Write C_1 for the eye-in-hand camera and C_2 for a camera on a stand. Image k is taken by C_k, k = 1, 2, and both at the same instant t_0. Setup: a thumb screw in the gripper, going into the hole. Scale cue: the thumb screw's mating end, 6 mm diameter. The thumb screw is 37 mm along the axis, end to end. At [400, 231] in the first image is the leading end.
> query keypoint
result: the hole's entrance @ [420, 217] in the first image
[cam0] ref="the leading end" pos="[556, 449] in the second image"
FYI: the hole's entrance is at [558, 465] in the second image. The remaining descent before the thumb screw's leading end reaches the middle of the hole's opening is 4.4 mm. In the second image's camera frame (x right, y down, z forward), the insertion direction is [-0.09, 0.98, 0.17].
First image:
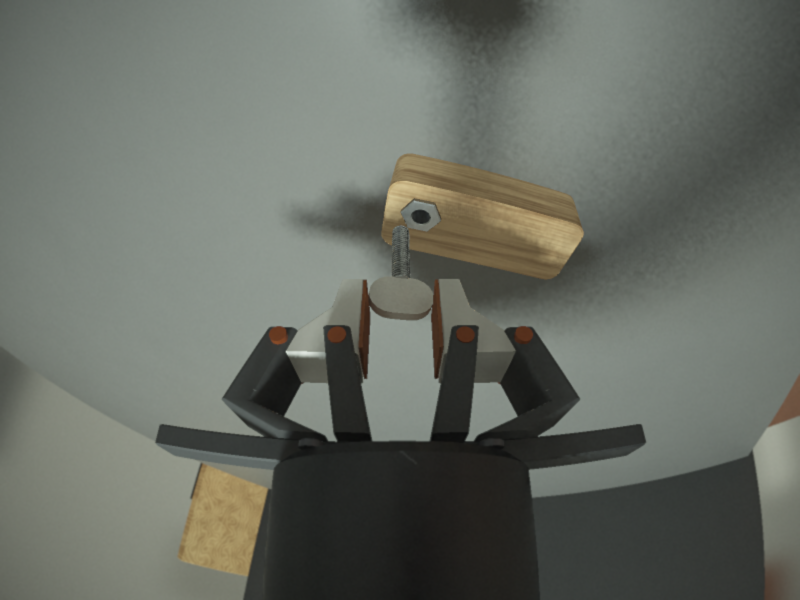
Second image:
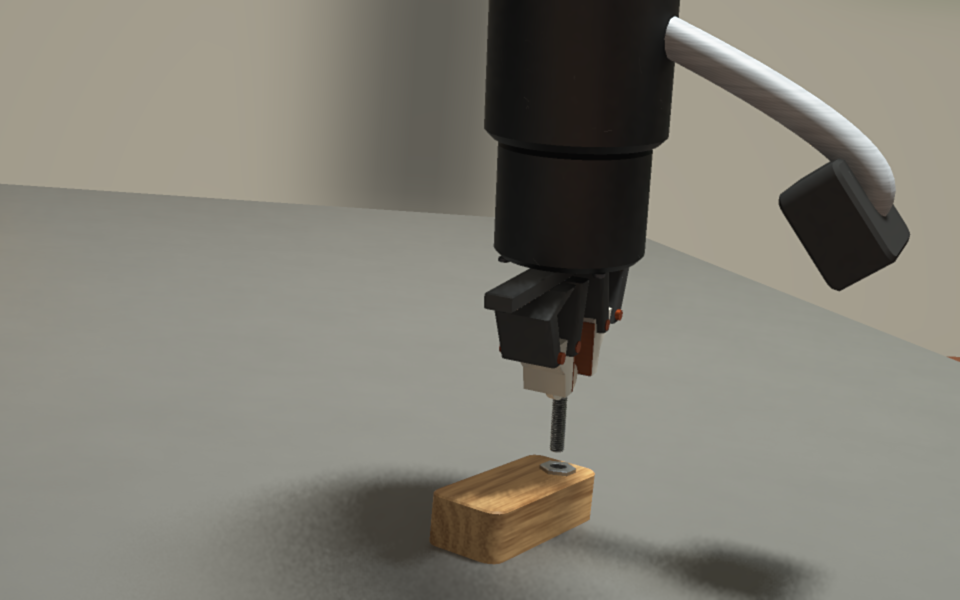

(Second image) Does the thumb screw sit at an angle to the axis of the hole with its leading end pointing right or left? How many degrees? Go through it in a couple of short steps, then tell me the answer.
Leading end at [556, 449]
20 mm back along its center line: [559, 403]
If it were straight, that would be at [561, 401]
The difference has a component of 2.0 px left
At about 2.52 px/mm, that's 2.0 / 2.52 = 0.8 mm
Its tail end leans asin(0.8 / 20) = 2° that way, so its leading end points right
Answer: Right, 2 degrees

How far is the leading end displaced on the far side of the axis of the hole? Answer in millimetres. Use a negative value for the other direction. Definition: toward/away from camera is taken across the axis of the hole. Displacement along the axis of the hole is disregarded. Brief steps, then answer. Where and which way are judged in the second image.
The second image: leading end at [556, 449], hole at [558, 465]
The first image: leading end at [400, 231], hole at [420, 217]
Let g be the gap along the axis, d the offset away from the second image's camera, and s the offset to the right in the second image
s ≈ -1.1 mm
In the second image it looks 6.3 mm out along the axis: 0.95 g + 0.3 d = 6.3
In the first image it looks -6.1 mm across the axis (right is positive): -0.91 d - 0.42 s = -6.1
Solving: g = 4.4 mm, d = 7.2 mm
Answer: 7.2

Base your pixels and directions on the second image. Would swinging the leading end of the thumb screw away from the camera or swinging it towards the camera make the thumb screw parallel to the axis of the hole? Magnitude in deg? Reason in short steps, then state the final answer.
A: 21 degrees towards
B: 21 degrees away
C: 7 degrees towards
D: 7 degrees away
If it were straight, the thumb screw would be seen about 73° from end-on
It's seen about 66° from end-on
Its tail end leans 73 - 66 = 7° towards the camera, so its leading end points away from the camera
Answer: C
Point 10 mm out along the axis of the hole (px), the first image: [417, 236]
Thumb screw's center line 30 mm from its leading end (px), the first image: [400, 298]
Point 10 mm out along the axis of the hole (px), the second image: [560, 441]
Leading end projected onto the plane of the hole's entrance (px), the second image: [555, 460]
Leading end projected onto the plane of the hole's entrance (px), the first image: [402, 223]

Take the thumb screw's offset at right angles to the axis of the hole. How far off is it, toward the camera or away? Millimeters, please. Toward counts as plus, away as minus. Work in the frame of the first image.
-4.3 mm

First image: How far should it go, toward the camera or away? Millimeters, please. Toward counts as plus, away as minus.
+4.3 mm

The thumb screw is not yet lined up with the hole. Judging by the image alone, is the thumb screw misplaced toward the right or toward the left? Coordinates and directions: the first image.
Toward the left

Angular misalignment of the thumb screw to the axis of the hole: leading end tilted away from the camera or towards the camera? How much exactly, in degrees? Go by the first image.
Away, 1 degree
